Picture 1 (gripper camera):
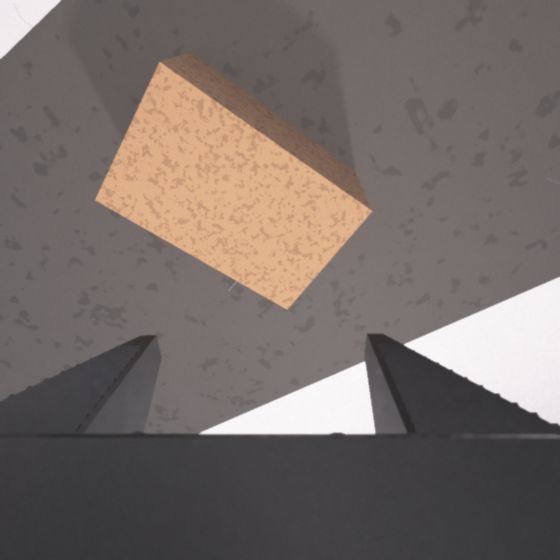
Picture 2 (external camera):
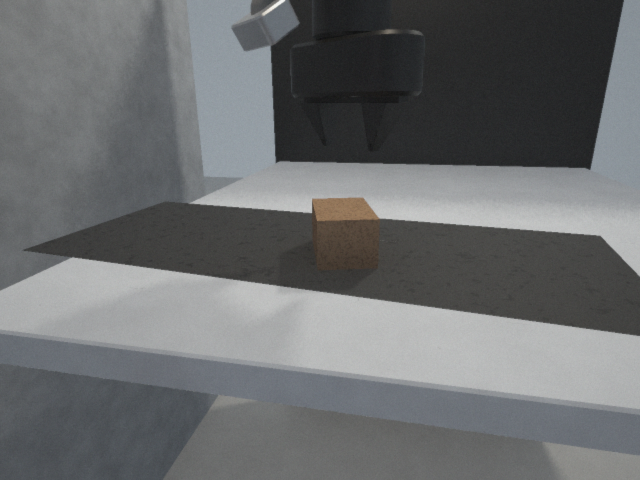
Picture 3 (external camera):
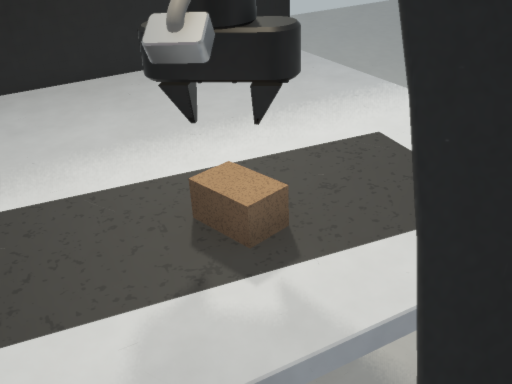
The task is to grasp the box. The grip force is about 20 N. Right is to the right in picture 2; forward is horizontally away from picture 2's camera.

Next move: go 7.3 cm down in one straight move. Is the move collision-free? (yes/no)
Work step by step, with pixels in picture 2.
Path of the gripper's tip: [349, 148] to [348, 216]
Height above the table: 10.6 cm to 3.3 cm
After 5.8 cm, a finger hits the box at [369, 209].
Answer: no
